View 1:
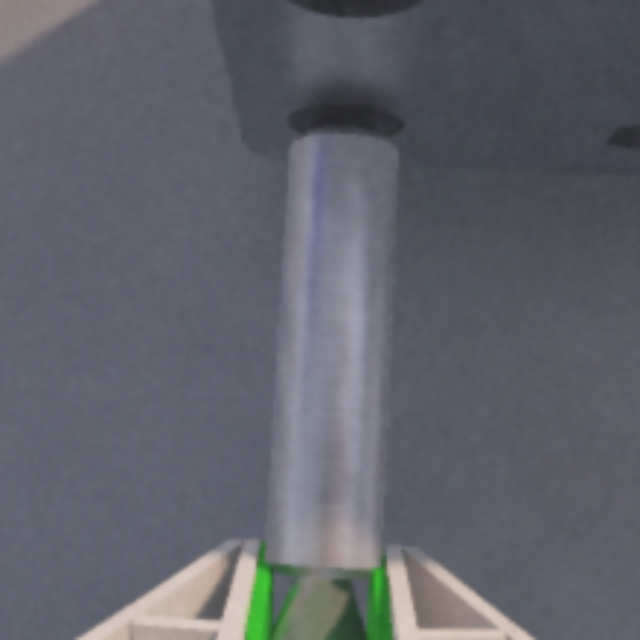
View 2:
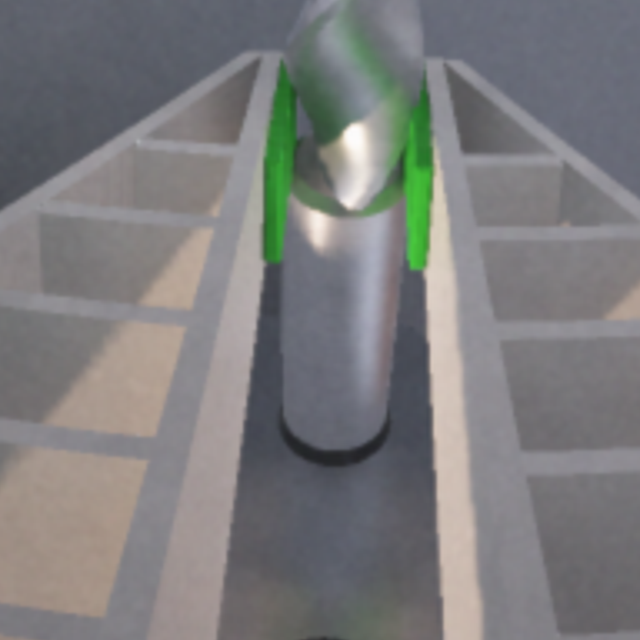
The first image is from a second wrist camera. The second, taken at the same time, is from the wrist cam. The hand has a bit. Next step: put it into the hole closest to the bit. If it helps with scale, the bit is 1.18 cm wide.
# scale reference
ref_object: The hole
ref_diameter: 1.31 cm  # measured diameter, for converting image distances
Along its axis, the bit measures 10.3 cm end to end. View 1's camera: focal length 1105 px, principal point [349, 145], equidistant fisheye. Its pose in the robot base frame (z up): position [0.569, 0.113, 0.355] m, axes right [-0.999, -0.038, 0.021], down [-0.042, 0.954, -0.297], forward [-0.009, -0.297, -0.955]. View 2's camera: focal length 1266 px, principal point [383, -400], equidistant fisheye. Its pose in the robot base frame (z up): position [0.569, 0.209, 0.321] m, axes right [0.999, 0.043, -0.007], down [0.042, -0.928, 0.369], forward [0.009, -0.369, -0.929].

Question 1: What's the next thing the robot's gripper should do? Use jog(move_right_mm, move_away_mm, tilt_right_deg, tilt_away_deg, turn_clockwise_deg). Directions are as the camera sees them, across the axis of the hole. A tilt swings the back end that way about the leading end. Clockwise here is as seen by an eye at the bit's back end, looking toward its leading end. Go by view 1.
jog(-0.1, 0.1, 1, 1, 0)

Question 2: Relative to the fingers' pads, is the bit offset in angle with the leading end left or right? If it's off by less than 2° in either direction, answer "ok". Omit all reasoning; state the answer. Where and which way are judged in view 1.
ok
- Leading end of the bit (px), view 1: [344, 140]
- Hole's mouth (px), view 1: [344, 123]
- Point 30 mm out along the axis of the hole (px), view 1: [333, 397]
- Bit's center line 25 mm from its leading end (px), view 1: [333, 368]
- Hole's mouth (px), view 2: [334, 420]
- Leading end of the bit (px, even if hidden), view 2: [334, 413]
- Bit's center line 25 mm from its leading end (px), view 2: [340, 295]
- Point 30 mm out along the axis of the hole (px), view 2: [339, 272]
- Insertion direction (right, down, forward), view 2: [-0.04, 0.93, 0.37]
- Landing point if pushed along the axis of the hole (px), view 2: [334, 421]
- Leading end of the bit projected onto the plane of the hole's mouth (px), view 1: [345, 123]
